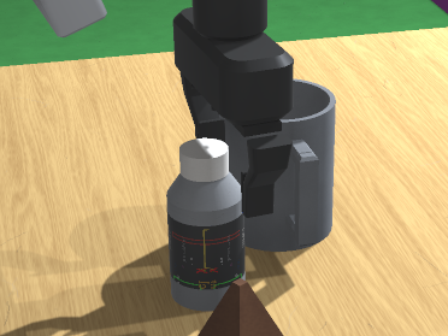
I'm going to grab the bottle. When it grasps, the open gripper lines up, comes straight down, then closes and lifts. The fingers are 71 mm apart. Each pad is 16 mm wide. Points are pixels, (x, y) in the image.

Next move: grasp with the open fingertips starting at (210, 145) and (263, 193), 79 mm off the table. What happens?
It slips out as the fingers close.
